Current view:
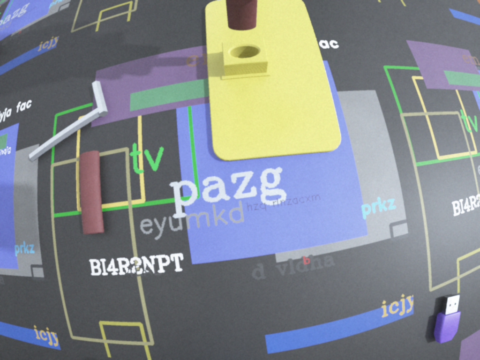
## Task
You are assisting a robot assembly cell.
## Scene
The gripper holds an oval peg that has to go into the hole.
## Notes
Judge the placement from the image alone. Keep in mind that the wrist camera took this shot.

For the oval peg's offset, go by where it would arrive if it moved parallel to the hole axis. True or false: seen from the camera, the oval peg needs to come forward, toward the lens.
True
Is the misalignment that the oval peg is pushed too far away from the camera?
Yes
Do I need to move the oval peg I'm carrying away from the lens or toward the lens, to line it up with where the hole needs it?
I need to move it toward the lens.
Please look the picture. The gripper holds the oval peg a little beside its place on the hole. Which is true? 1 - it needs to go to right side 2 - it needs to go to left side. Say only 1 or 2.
1
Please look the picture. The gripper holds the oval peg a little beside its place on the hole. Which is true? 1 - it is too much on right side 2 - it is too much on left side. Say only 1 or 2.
2
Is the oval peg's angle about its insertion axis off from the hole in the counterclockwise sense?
No.
